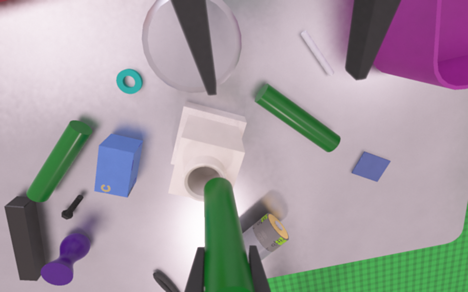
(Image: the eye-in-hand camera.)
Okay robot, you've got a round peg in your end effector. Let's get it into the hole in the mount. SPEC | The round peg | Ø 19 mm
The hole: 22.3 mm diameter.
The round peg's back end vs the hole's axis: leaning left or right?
right
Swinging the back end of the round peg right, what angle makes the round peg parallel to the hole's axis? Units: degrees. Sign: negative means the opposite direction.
-3
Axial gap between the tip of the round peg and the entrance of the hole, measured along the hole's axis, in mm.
2.4 mm
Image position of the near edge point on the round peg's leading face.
(218, 177)
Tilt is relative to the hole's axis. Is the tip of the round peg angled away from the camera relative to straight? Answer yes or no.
yes
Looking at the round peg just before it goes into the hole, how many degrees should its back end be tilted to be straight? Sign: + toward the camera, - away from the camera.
-2°
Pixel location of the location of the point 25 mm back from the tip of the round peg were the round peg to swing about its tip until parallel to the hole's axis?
(218, 213)
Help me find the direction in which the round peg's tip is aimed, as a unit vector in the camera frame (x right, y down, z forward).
[-0.11, -0.35, 0.93]
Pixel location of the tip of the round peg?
(218, 190)
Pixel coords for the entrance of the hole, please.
(204, 183)
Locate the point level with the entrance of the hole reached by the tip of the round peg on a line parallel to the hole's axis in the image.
(218, 188)
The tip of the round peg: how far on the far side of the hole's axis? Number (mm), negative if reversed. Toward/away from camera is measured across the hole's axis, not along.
3.8
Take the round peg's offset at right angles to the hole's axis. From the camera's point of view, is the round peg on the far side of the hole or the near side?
The far side
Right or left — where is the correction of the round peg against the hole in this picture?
Left
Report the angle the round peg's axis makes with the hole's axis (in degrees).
3
